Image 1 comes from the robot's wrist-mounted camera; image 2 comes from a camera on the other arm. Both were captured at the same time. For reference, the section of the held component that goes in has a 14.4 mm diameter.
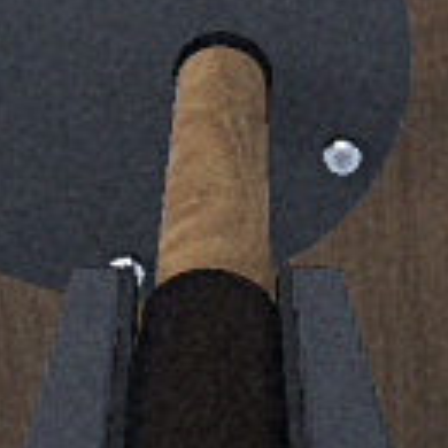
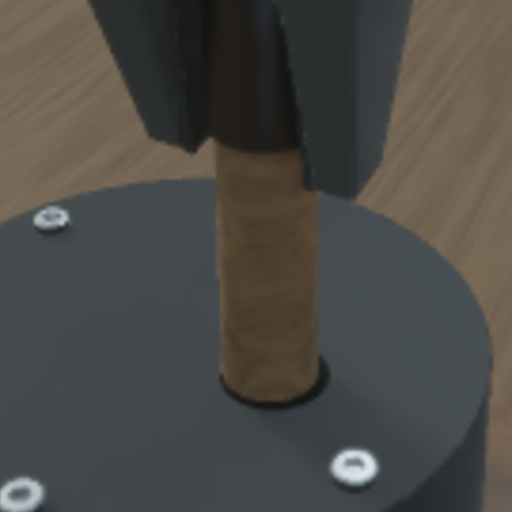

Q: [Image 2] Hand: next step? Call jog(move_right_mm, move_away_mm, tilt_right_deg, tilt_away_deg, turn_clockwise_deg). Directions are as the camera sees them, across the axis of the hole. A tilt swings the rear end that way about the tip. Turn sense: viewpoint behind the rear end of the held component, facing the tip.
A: jog(0.6, 0.6, 0, 0, 0)
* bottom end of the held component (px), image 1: (221, 85)
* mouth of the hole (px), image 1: (222, 75)
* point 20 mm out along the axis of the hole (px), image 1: (219, 170)
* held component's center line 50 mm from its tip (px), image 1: (208, 402)
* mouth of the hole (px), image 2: (274, 373)
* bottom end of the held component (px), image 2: (270, 370)
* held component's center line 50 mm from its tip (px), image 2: (265, 65)
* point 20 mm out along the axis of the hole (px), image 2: (273, 261)
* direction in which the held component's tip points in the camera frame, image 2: [0.00, 0.91, 0.41]
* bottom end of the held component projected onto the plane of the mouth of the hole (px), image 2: (270, 376)
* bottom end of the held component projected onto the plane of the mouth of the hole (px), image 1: (221, 80)
